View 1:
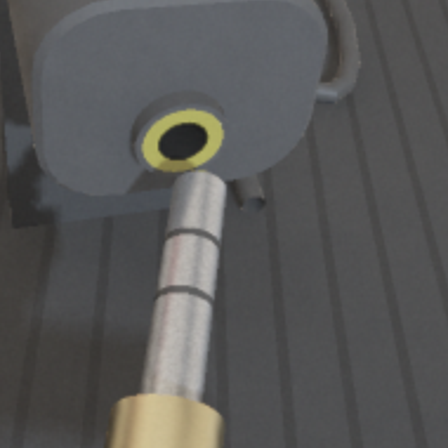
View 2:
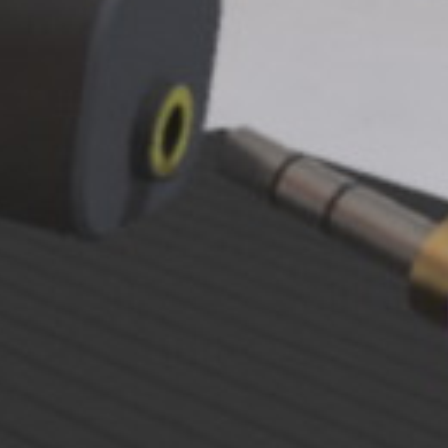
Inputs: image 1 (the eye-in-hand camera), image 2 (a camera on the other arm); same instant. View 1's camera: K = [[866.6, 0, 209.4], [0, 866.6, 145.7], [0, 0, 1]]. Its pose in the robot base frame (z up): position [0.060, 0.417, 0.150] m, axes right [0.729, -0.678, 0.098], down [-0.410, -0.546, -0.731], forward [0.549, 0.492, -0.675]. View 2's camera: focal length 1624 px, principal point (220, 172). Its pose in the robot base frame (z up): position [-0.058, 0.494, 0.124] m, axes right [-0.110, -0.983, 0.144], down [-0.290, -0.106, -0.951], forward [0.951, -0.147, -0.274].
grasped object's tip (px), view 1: (200, 182)
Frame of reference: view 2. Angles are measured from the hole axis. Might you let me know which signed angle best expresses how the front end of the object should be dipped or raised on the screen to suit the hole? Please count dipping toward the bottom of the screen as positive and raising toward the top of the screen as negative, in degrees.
+12.0°
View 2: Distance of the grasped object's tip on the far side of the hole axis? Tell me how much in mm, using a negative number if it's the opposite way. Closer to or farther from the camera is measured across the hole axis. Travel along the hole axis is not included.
1
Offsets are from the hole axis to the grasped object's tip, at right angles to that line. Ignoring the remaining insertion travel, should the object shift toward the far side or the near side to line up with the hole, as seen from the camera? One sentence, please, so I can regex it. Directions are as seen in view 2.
It should shift toward the near side.
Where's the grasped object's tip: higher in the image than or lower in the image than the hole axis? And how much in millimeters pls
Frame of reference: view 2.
0 mm
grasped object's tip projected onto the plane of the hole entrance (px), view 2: (173, 135)
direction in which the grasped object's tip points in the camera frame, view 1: [0.10, -0.75, 0.65]
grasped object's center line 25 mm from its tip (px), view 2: (404, 243)
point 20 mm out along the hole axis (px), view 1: (227, 263)
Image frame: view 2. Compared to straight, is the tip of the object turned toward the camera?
No
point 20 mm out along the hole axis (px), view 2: (340, 172)
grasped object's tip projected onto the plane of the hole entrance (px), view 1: (186, 144)
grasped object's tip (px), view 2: (229, 148)
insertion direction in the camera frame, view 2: [-0.92, -0.23, 0.31]
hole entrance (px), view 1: (183, 141)
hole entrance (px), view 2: (172, 131)
